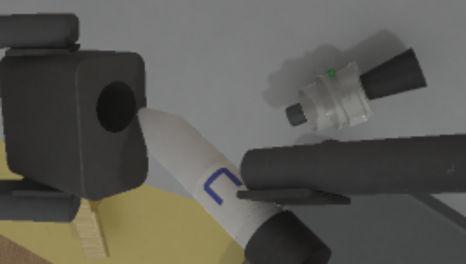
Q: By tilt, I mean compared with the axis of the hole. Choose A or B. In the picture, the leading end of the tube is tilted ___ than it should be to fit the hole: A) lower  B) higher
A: B
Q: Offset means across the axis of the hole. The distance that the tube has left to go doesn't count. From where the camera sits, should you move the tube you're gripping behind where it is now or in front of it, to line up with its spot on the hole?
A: In front
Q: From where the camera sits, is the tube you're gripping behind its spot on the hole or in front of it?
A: Behind
